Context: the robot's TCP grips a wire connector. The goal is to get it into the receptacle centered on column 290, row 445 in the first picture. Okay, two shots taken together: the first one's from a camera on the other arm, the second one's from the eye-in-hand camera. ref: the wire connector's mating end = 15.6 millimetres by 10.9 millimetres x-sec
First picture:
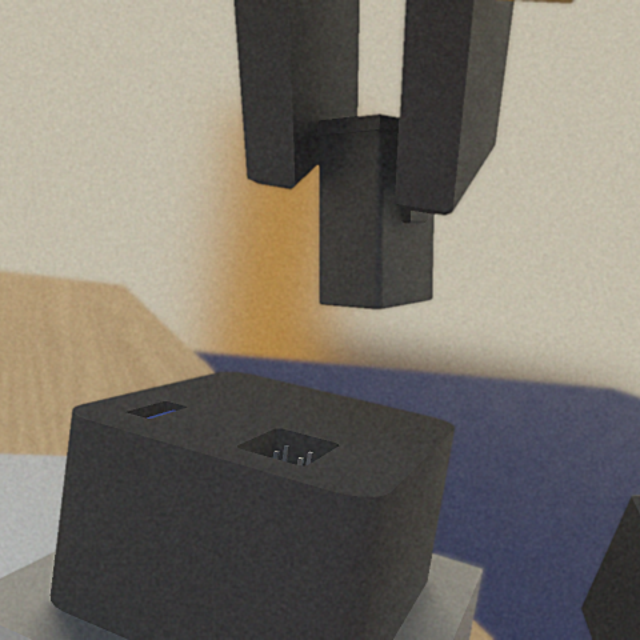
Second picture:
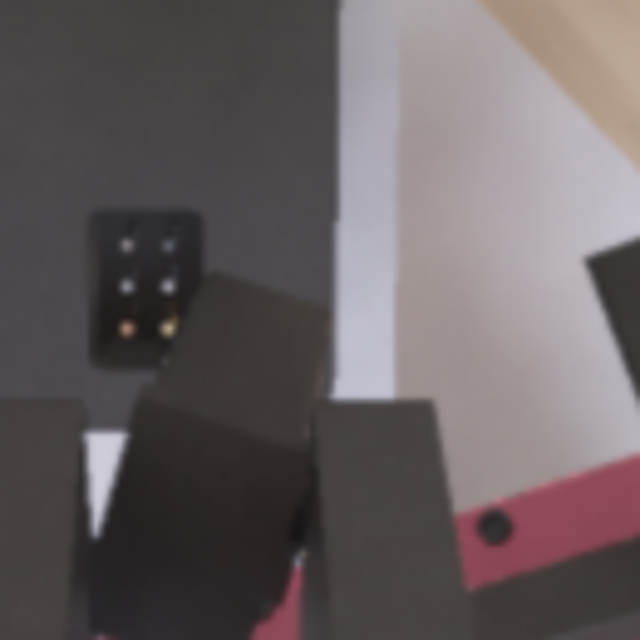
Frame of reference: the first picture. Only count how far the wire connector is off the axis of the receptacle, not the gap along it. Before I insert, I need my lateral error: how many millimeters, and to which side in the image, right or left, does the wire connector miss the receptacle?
9.6 mm, right

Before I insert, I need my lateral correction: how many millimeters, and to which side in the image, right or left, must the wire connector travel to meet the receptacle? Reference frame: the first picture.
9.6 mm, left

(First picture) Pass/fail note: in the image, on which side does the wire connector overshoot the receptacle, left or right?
Right

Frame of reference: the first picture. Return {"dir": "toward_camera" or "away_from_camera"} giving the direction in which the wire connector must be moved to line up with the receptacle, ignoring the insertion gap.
{"dir": "away_from_camera"}

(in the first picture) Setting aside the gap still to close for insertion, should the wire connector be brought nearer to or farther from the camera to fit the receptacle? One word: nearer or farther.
farther

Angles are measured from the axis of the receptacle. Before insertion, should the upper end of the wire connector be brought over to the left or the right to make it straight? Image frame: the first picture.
right

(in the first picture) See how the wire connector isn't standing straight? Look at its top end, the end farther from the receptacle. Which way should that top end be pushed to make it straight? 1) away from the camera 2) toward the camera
1
